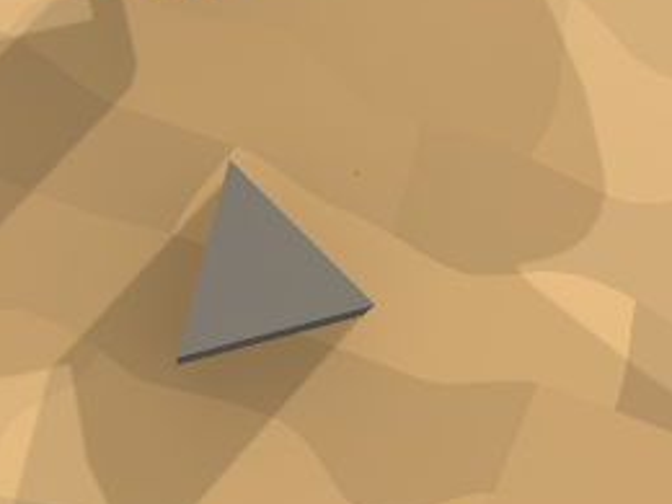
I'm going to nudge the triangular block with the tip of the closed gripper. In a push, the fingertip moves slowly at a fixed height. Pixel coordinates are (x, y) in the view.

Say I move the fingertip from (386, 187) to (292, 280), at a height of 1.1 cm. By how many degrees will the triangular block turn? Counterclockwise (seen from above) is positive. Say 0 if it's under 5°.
-32
